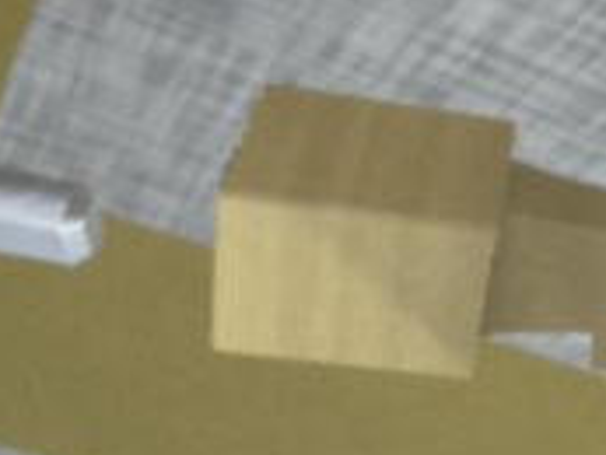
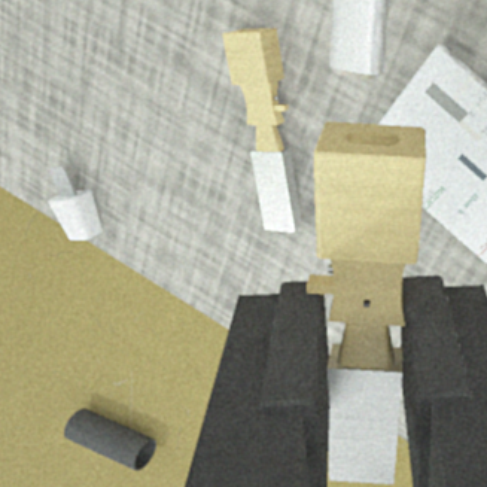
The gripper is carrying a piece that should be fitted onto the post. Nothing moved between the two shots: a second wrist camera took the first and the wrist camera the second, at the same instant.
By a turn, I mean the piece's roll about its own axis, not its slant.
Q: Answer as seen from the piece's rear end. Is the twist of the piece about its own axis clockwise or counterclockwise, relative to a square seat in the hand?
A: counterclockwise
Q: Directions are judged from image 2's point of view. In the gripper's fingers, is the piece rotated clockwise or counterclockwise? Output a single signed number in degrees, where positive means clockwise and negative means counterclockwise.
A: +6
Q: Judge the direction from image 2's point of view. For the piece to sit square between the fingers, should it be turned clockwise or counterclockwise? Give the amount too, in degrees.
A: 6° counterclockwise
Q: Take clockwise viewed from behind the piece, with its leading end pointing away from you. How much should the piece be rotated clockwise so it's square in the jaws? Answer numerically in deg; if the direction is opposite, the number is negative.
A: +6
